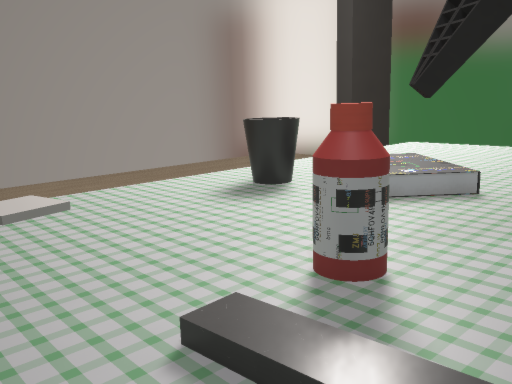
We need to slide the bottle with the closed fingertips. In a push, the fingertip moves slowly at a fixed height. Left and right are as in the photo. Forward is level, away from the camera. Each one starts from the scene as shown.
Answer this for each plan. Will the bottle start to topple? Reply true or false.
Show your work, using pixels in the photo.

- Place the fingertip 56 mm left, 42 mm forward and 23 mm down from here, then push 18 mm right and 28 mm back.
Center of mass: (350, 201)
Path: (321, 127) to (354, 128)
The push is 99 mm up, and the edge of the base is 26 mm past the center of mass.
Tipping takes table friction over about 0.3, and most tables have more.
Answer: true

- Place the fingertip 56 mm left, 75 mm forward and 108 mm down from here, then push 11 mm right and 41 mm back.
Center of mass: (350, 201)
Path: (316, 226) to (338, 240)
The push is 15 mm up, and the edge of the base is 26 mm past the center of mass.
Tipping takes table friction over about 1.7, and most tables have less.
Answer: false

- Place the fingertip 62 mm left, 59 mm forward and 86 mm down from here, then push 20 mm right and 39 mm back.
Center of mass: (350, 201)
Path: (311, 205) to (345, 216)
The push is 37 mm up, and the edge of the base is 26 mm past the center of mass.
Tipping takes table friction over about 0.7, and most tables have less.
Answer: false
